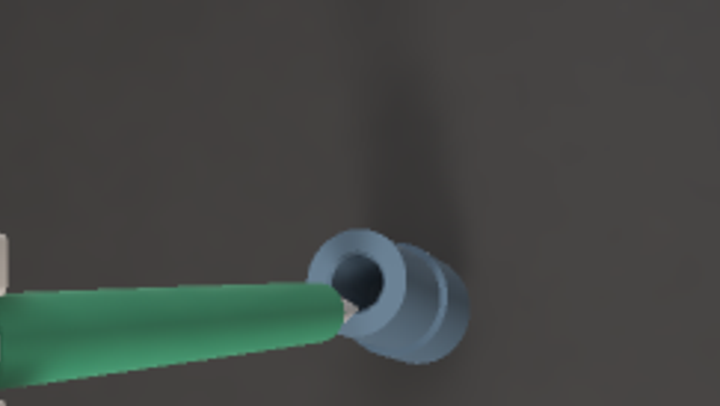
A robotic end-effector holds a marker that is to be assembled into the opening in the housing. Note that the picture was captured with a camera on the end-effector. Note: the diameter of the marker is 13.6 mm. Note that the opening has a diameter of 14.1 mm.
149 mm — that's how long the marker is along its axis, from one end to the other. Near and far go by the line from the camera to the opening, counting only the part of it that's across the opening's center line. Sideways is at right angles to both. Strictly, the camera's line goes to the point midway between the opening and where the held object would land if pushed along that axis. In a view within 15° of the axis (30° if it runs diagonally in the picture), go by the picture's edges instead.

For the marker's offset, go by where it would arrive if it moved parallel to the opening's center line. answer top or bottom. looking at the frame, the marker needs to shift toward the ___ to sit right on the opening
top
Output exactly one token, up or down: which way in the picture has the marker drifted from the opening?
down
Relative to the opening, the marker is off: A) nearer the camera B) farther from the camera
A
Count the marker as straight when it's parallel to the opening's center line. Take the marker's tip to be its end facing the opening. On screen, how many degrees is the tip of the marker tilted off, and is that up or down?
9°, up
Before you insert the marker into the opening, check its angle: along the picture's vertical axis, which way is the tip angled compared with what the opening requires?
Up
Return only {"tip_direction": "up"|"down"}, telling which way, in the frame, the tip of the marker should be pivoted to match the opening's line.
{"tip_direction": "down"}
